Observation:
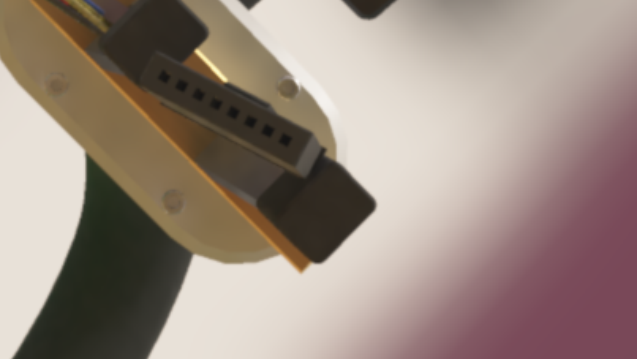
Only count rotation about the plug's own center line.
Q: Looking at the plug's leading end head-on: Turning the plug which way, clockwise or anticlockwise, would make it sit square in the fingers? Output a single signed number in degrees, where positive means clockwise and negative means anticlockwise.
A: 18
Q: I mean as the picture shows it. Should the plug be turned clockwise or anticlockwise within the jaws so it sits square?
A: Clockwise
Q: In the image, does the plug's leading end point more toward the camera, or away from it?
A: Toward
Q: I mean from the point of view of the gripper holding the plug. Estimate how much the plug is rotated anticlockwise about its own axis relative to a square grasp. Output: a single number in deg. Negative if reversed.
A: -18
